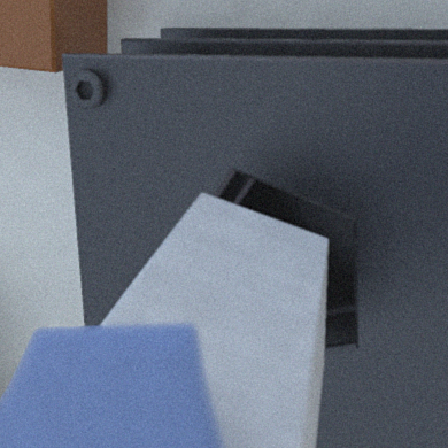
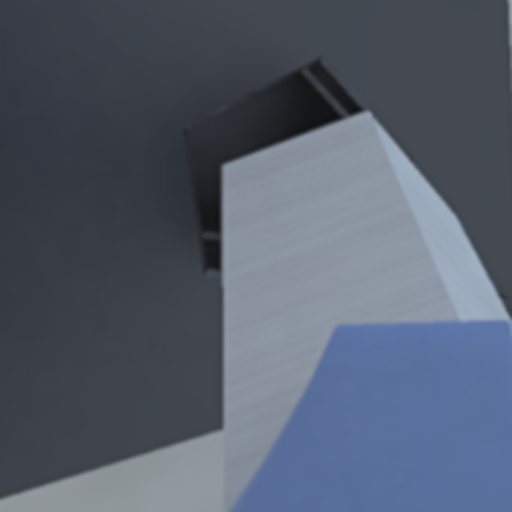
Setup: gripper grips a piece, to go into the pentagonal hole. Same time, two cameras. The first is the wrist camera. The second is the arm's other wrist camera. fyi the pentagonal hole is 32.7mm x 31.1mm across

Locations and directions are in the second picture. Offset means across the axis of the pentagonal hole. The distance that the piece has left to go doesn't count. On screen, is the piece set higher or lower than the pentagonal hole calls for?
lower

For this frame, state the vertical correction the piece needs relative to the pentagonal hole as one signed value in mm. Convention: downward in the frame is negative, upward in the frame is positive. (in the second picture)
+2.0 mm

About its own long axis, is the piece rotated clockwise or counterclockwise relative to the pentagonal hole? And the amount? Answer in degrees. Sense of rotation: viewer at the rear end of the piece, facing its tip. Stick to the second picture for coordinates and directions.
clockwise, 2 deg

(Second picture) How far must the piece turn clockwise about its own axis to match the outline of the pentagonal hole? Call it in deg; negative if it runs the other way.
-2

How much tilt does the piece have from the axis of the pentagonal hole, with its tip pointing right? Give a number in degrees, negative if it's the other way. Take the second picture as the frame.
16

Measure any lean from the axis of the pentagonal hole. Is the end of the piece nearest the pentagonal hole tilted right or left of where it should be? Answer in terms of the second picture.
right

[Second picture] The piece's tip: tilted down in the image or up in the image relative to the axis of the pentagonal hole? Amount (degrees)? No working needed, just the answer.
up, 4 deg

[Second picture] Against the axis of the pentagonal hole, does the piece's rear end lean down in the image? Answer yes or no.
yes
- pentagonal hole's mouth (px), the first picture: (268, 274)
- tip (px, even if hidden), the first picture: (236, 294)
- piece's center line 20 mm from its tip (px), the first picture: (215, 345)
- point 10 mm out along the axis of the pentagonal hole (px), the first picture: (243, 297)
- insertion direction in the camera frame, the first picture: [0.43, -0.24, 0.87]
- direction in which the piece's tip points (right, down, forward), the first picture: [0.17, -0.20, 0.97]
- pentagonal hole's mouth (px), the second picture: (298, 181)
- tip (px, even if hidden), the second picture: (332, 223)
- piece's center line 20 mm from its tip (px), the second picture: (348, 291)
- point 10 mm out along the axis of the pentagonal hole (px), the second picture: (323, 200)
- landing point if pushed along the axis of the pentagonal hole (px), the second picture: (295, 195)
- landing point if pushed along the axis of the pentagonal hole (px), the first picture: (271, 263)
